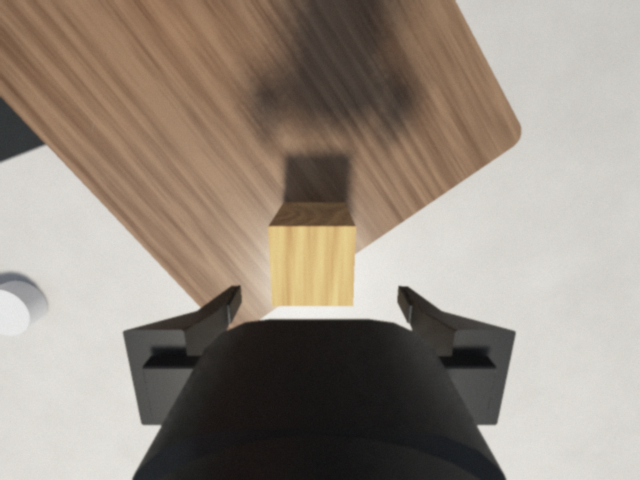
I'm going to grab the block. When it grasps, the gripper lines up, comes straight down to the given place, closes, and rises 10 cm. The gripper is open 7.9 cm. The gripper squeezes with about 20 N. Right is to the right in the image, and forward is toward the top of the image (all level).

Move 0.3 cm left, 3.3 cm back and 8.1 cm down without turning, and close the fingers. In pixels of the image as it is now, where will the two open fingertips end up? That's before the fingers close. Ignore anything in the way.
[265, 284] and [366, 284]

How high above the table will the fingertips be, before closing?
5.9 cm

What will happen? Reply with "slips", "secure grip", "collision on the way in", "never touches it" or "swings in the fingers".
secure grip

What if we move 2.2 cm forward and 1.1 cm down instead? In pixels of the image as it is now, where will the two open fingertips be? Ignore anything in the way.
[244, 245] and [395, 245]
